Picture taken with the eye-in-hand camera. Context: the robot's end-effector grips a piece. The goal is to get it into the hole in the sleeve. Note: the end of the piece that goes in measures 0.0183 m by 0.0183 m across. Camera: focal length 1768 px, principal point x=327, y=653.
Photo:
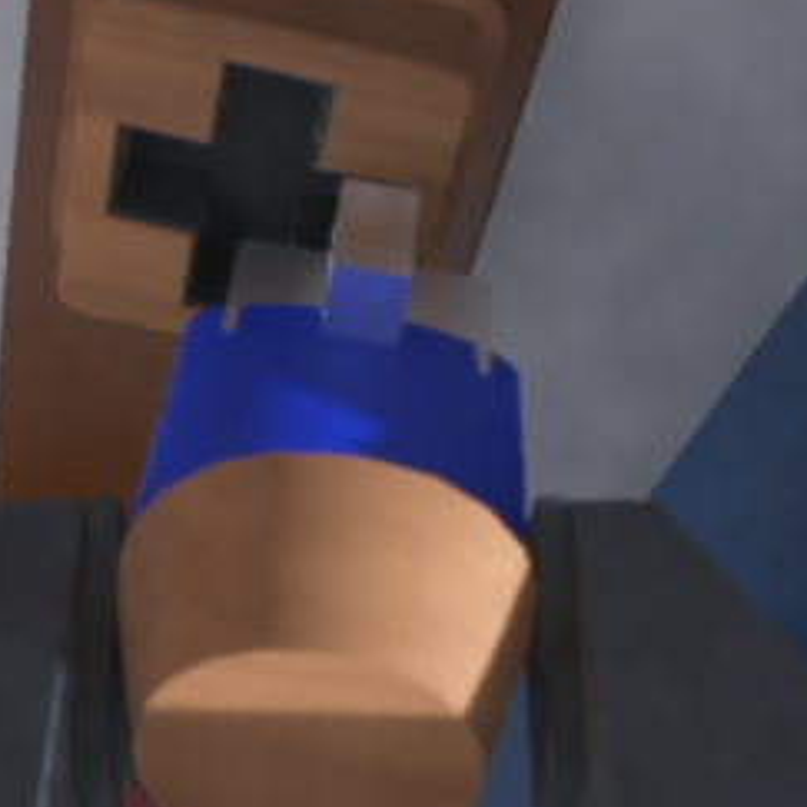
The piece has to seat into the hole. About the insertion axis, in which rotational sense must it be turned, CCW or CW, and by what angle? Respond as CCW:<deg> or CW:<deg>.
CW:3
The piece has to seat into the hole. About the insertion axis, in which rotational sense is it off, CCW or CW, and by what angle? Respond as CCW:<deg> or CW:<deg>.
CCW:3
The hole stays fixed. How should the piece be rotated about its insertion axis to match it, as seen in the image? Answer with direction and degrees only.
clockwise 3 degrees
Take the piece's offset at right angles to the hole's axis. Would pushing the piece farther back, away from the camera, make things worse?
Yes
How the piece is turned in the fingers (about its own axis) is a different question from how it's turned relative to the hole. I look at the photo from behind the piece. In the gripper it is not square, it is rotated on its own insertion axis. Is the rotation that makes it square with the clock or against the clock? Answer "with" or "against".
against
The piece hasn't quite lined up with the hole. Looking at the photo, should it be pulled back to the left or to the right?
It should be pulled back to the left.
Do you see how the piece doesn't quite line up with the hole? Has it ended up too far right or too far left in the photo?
It's ended up too far right.
